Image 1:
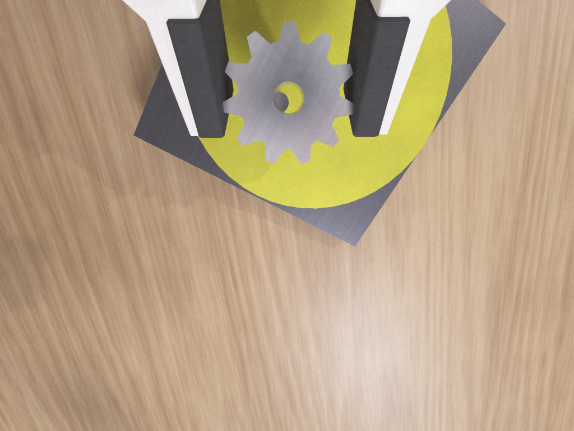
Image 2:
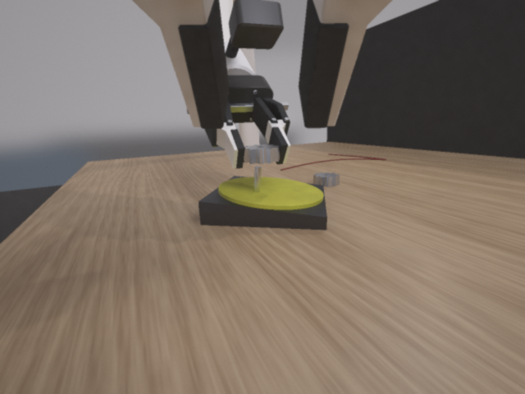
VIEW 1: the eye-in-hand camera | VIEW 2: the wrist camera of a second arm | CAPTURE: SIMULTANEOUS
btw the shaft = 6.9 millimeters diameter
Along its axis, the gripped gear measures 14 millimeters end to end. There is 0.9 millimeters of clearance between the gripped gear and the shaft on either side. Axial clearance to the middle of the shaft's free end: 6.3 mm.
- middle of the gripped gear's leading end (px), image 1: (288, 99)
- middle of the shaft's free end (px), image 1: (278, 102)
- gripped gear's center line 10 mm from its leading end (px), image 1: (288, 98)
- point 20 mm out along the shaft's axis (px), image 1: (283, 103)
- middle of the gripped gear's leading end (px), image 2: (260, 160)
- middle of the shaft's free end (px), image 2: (258, 166)
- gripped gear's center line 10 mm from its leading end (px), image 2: (260, 150)
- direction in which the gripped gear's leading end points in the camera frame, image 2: [0.03, 0.95, 0.32]
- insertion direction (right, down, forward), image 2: [-0.06, 0.95, 0.29]
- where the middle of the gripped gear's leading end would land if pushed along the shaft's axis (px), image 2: (260, 166)
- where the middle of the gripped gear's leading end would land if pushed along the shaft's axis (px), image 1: (286, 99)
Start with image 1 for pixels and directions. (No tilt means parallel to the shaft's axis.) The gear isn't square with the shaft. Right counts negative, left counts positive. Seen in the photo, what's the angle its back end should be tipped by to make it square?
-6°
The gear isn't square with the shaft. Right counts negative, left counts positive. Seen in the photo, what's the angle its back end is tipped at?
6°
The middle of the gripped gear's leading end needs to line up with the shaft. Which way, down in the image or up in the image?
down
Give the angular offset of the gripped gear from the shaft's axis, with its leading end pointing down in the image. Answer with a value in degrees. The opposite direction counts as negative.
0
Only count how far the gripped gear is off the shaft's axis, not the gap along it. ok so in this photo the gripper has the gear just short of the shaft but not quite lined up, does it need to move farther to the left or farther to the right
farther to the left
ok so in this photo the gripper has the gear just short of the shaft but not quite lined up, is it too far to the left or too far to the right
too far to the right
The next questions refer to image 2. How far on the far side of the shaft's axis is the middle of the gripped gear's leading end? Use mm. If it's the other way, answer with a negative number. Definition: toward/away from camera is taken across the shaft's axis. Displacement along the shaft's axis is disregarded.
2.0
